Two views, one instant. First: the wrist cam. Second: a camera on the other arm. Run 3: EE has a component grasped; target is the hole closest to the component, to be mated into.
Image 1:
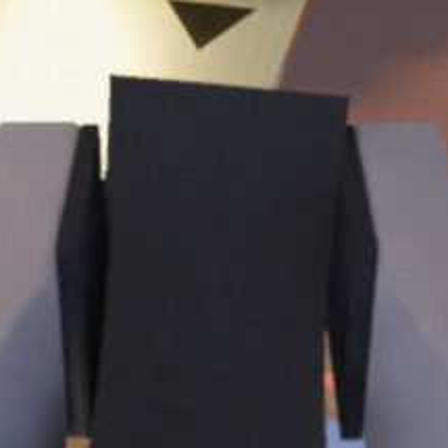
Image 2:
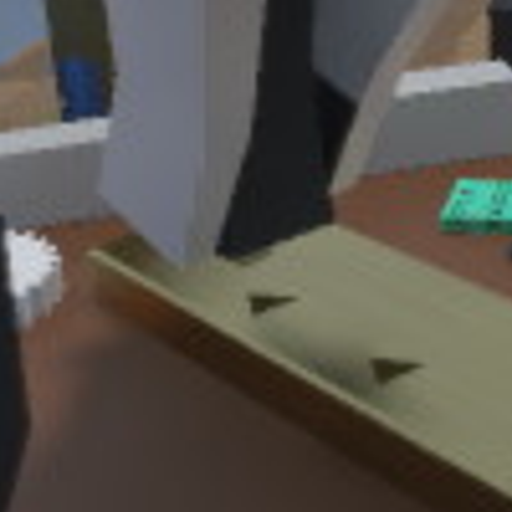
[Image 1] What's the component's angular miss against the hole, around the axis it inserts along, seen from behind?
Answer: 5 degrees counterclockwise
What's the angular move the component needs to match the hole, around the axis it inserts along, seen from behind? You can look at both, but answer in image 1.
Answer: 5 degrees clockwise
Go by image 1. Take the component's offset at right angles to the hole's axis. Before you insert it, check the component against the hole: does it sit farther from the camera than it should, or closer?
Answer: Farther
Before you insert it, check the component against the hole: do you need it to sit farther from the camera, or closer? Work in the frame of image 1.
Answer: Closer
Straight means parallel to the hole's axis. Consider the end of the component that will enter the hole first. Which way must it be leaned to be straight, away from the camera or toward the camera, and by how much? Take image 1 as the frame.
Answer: Toward the camera, 2°
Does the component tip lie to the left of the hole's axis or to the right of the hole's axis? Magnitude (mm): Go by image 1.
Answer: 2 mm right
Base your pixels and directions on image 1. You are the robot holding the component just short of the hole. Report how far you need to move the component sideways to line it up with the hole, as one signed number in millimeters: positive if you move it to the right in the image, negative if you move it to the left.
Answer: -2 mm
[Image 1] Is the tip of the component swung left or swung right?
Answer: It's swung right.
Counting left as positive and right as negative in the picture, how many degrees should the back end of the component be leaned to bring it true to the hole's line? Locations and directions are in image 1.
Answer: -2°
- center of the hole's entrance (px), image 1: [207, 19]
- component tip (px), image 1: [220, 98]
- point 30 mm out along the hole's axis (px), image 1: [202, 262]
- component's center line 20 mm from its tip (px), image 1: [211, 258]
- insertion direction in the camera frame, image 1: [0.02, -0.85, 0.53]
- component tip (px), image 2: [243, 259]
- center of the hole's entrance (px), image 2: [266, 302]
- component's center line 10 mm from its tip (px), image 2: [240, 208]
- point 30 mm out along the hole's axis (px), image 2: [249, 146]
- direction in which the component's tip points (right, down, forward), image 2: [0.04, 0.91, 0.40]
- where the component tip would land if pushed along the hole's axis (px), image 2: [248, 301]
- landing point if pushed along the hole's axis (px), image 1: [221, 37]
